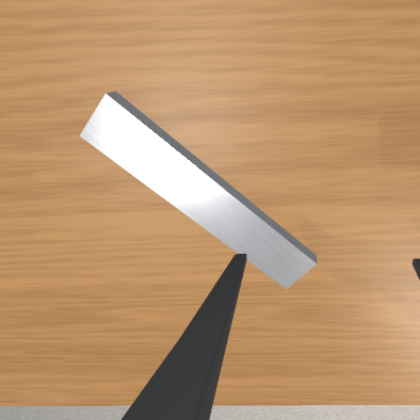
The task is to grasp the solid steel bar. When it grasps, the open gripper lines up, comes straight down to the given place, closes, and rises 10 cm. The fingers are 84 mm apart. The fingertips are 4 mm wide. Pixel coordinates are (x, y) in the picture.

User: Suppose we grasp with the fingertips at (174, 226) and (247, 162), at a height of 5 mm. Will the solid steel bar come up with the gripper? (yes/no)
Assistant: yes
